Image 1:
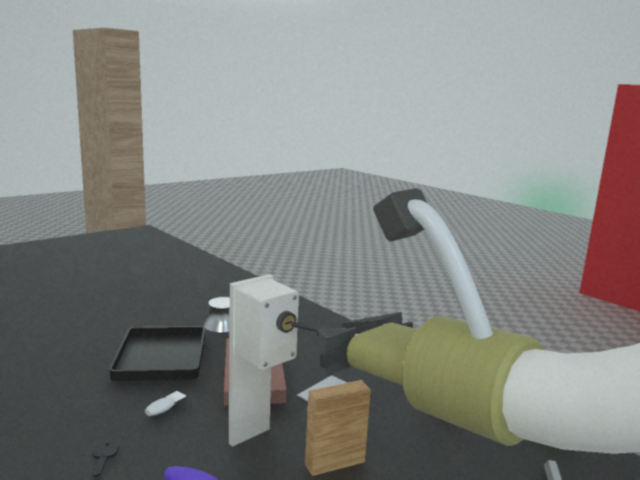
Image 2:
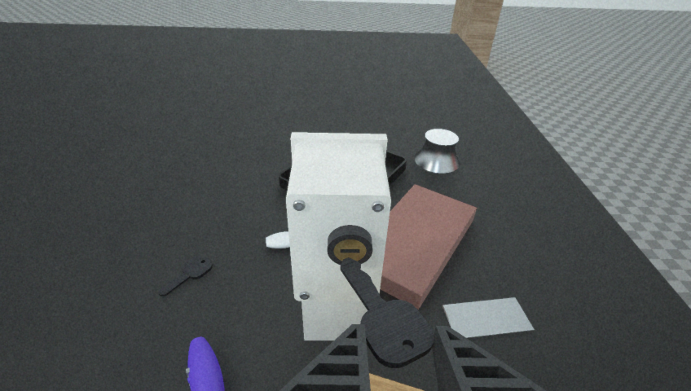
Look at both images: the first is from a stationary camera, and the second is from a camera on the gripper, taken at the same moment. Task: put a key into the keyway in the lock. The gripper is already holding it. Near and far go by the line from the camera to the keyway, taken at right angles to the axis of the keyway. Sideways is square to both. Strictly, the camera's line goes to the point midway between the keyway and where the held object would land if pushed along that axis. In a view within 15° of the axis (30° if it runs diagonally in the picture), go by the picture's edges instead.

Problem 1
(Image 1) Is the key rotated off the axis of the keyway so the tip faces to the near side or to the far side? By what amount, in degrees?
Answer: 22.2 degrees to the near side
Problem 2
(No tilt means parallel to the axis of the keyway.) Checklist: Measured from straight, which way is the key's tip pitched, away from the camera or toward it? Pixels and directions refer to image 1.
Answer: The tip is pitched 22.2° toward the camera.
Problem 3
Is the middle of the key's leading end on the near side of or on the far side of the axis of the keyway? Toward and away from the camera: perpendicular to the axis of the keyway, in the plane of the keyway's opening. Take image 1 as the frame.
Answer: near side
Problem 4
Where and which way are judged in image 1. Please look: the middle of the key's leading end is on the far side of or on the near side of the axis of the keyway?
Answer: near side
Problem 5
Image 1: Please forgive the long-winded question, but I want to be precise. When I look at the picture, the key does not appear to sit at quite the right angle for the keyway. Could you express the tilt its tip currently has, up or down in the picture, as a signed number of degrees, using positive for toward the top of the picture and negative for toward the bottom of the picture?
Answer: -16.0°
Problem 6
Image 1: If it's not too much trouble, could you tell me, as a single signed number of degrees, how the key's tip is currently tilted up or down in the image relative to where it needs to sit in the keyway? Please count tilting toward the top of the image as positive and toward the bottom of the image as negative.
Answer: -16.0°
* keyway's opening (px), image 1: (288,322)
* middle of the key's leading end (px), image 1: (291,323)
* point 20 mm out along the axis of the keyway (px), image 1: (302,330)
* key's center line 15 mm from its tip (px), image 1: (306,326)
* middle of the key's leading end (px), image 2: (345,260)
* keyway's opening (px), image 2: (349,251)
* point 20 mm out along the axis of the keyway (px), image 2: (350,286)
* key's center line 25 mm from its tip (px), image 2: (376,303)
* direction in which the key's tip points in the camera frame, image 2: [-0.46, -0.54, 0.70]
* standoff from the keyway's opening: 7 mm
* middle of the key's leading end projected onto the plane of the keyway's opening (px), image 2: (345,247)
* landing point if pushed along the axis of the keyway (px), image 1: (286,321)
